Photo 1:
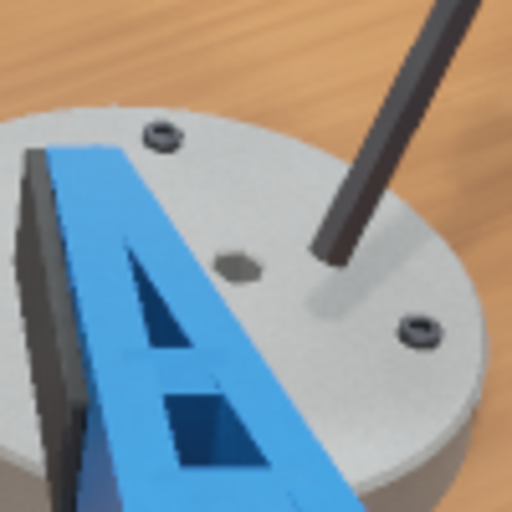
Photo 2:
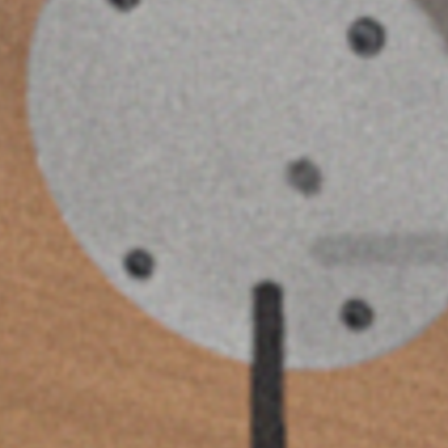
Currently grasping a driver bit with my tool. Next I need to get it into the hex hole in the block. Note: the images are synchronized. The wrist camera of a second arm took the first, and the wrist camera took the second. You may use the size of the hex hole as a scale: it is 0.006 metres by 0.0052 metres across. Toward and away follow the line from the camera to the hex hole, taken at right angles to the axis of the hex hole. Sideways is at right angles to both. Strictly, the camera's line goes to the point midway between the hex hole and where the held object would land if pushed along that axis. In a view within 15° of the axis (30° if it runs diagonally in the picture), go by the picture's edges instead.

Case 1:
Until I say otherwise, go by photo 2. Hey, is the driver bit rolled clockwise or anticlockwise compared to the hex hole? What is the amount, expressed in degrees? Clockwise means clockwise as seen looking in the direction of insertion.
Unclear from this view: somewhere between 26° clockwise and 7° anticlockwise. I'd look again from closer, or from another side.
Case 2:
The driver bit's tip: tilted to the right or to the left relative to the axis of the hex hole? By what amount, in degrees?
20° left
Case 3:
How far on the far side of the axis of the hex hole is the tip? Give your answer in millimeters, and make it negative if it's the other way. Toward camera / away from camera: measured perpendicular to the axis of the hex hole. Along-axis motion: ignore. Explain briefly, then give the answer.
Photo 2: tip at (267, 293), hex hole at (304, 179)
Photo 1: tip at (327, 258), hex hole at (238, 265)
Let g be the gap along the axis, d the offset away from photo 2's camera, and s the offset to the right in photo 2
s ≈ 6.4 mm
In photo 2 it looks 15.0 mm out along the axis: 0.58 g + 0.82 d - 0.02 s = 15.0
In photo 1 it looks 2.6 mm out along the axis: 0.79 g - 0.59 d + 0.16 s = 2.6
Solving: g = 10.3 mm, d = 11.1 mm
Answer: 11.1
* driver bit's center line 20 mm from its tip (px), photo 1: (408, 99)
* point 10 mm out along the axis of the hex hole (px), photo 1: (250, 195)
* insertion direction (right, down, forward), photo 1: [-0.06, 0.86, 0.51]
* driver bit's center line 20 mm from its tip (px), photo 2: (267, 377)
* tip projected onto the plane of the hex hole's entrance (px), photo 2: (296, 258)
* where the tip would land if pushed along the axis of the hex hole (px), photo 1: (312, 331)
